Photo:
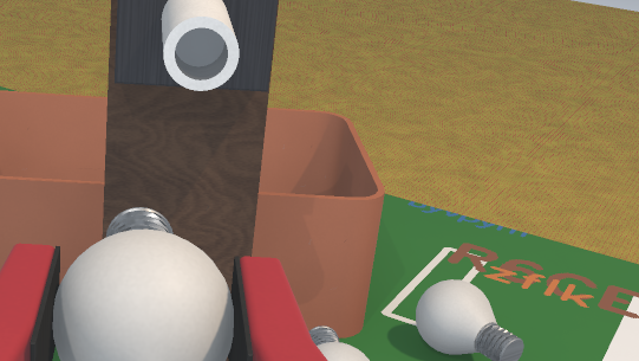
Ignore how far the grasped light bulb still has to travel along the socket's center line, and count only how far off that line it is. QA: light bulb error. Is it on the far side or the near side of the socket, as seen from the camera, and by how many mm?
Far side, 11.1 mm
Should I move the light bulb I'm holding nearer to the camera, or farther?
I should move it nearer.
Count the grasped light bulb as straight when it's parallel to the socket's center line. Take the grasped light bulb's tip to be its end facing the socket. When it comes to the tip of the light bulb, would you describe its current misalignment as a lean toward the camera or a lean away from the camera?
Toward
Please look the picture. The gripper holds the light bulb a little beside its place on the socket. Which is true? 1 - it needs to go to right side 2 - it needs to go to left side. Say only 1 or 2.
1
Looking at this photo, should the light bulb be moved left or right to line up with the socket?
It should be moved right.
